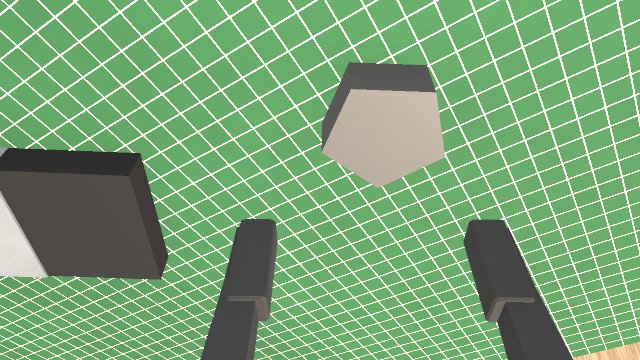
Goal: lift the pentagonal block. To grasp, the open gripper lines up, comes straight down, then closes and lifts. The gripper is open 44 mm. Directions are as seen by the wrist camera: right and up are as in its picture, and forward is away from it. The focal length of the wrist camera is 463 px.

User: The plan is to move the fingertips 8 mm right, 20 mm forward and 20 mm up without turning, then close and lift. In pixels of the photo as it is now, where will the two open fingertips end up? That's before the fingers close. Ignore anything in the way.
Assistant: (314, 149) and (473, 149)

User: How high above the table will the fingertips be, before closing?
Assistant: 22 mm

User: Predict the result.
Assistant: The fingers miss it, and close on air.
